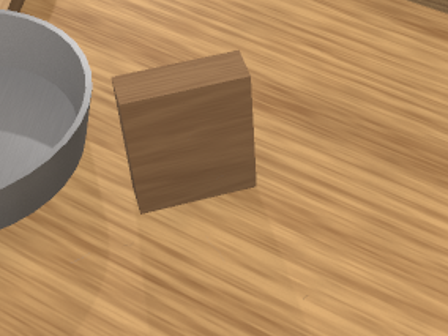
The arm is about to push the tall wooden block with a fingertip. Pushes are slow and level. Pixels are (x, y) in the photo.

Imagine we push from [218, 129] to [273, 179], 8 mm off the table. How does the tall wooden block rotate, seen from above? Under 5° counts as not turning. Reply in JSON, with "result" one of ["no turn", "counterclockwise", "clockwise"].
{"result": "clockwise"}
